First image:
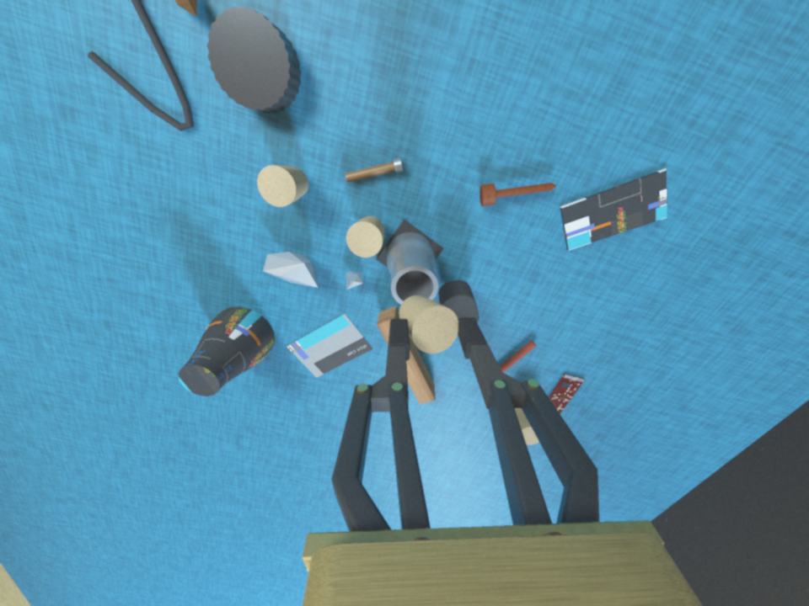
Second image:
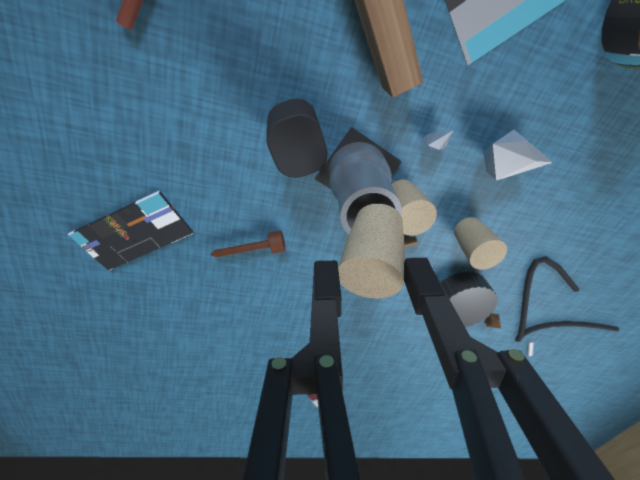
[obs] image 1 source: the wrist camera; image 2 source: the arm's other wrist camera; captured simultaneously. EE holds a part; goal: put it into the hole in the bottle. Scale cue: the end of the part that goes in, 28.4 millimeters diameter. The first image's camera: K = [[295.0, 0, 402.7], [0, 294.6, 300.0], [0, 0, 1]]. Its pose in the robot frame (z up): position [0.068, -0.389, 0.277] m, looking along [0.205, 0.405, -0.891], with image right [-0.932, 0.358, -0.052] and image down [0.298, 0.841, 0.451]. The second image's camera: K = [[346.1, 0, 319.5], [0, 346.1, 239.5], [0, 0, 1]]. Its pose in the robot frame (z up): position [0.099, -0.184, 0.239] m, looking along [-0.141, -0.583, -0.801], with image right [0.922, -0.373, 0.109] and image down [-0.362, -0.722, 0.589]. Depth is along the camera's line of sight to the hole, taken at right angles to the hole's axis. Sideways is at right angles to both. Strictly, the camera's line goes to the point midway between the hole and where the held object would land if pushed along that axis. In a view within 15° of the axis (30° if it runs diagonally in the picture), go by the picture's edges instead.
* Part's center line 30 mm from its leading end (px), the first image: [431, 325]
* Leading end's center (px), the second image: [379, 221]
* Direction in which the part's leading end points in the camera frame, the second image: [0.23, -0.72, 0.65]

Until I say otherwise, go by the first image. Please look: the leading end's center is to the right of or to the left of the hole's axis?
Left

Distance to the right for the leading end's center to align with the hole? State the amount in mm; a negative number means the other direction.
2
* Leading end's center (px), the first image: [415, 311]
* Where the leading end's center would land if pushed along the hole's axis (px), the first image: [413, 297]
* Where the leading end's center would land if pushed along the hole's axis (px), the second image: [373, 202]

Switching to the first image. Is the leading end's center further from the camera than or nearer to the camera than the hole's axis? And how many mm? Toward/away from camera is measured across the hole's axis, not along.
Further, 8 mm

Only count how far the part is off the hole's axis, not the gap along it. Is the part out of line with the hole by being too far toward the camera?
No
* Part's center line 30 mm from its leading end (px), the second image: [371, 265]
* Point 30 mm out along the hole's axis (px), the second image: [379, 243]
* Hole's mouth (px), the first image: [414, 287]

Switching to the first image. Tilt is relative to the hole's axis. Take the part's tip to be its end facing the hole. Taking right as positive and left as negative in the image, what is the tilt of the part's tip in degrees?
-17°

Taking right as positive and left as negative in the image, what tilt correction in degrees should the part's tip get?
17°
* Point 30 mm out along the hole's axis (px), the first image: [417, 308]
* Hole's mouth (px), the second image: [371, 215]

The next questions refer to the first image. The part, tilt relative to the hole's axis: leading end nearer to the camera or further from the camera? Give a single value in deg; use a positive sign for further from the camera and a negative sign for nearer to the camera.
13

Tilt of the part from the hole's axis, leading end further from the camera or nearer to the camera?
Further
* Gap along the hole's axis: 21 mm

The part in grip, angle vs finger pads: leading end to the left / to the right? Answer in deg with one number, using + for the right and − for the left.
-15

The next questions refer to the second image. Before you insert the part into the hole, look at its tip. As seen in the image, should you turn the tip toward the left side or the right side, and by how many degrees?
The left side, 19 degrees

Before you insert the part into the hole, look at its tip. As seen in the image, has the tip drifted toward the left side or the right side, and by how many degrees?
The right side, 19 degrees
